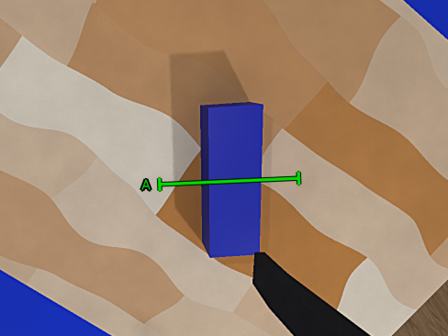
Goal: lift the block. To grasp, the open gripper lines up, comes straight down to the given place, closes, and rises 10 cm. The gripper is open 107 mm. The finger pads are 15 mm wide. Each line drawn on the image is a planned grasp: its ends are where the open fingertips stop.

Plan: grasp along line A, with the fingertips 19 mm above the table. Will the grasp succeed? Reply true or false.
true
